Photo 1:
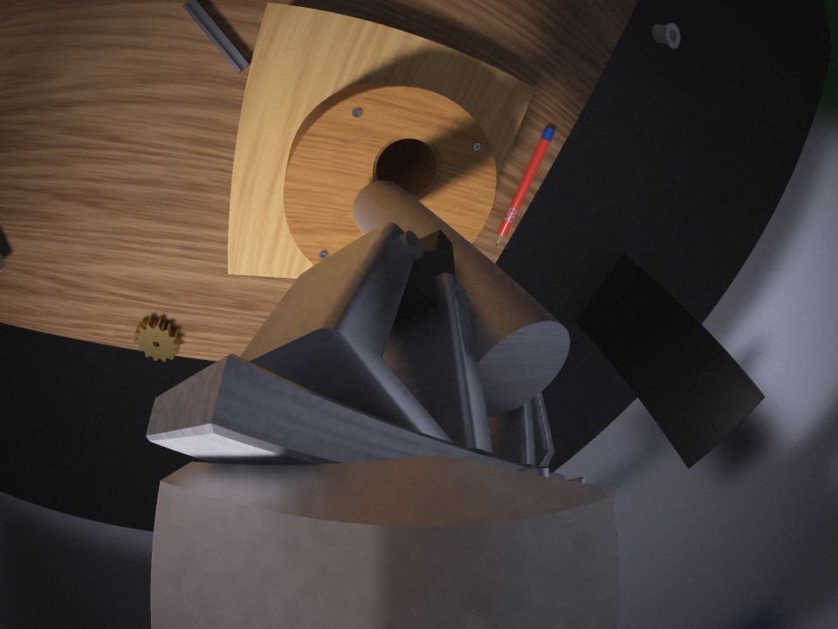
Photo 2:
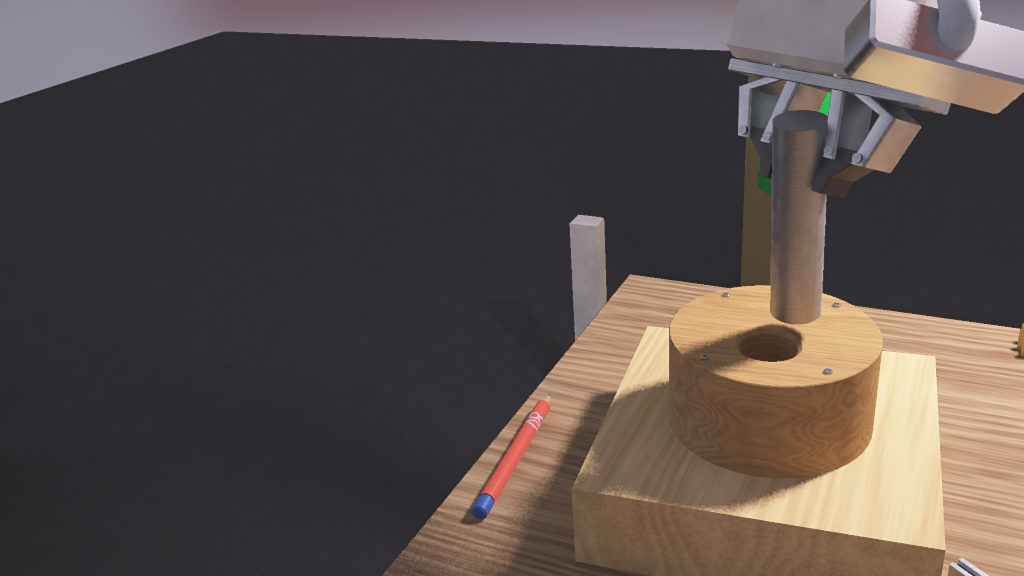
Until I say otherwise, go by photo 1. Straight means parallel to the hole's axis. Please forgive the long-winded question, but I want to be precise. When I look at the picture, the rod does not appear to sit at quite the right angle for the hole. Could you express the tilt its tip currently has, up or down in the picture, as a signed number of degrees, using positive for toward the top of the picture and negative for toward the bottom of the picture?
-5°

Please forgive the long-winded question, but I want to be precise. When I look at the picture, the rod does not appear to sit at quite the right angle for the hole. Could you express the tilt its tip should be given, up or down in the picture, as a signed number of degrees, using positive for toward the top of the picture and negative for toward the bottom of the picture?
+5°

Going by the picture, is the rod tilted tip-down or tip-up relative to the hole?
tip-down

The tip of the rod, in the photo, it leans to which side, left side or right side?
left

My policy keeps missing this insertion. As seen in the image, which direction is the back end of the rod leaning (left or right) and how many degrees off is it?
Right, 3 degrees

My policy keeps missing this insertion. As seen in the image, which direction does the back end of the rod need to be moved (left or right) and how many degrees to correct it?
Left, 3 degrees

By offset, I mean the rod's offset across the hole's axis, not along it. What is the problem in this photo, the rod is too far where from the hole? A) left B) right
A

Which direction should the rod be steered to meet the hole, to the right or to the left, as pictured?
It should be steered to the right.

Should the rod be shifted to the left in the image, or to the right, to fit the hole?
It should be shifted to the right.

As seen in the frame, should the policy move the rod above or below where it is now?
Above

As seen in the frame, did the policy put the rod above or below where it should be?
Below

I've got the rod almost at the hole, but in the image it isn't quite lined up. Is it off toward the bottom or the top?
bottom
